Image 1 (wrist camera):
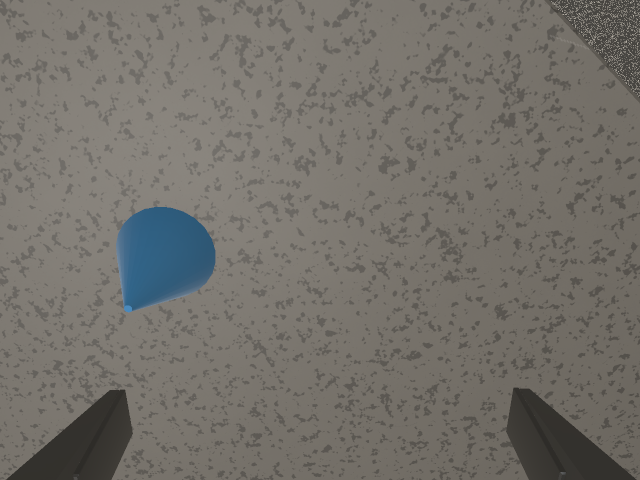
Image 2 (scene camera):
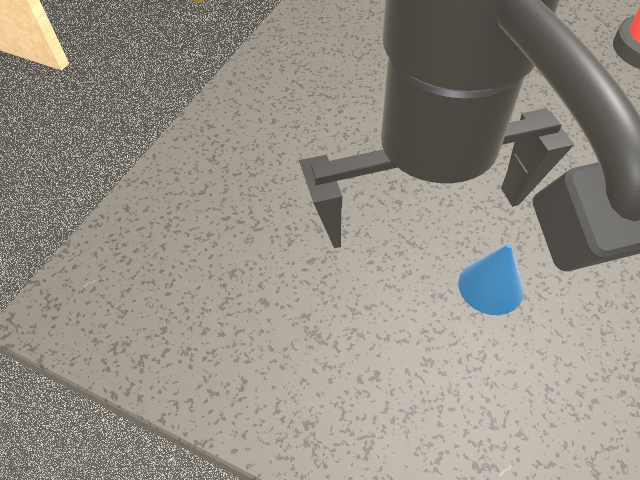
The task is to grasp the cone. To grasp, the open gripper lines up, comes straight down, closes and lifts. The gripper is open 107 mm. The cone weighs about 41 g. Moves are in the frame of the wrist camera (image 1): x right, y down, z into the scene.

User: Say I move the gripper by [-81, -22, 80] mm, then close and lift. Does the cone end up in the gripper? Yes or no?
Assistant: Yes

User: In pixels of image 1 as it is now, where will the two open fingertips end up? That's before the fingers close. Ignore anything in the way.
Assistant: [12, 298] and [257, 297]

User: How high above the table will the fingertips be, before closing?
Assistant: 53 mm
